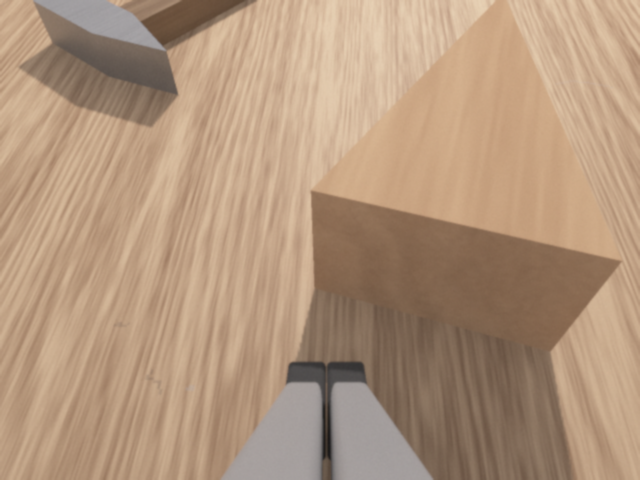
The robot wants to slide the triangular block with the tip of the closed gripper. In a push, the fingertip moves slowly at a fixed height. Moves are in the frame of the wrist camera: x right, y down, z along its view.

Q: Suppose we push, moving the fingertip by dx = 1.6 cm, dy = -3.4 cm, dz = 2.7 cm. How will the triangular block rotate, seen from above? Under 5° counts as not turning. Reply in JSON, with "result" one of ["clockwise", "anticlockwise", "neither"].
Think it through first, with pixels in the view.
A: The push goes from (326, 388) to (379, 245).
In the view, it goes mostly up.
The center of mass is at (460, 178). Projected to the push's height, it's at (453, 204).
The push's line passes left of the center of mass.
Pushing up, left of the center of mass, turns it clockwise.
Answer: {"result": "clockwise"}

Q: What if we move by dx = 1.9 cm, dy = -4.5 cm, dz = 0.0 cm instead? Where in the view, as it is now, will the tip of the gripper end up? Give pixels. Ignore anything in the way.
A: (405, 202)
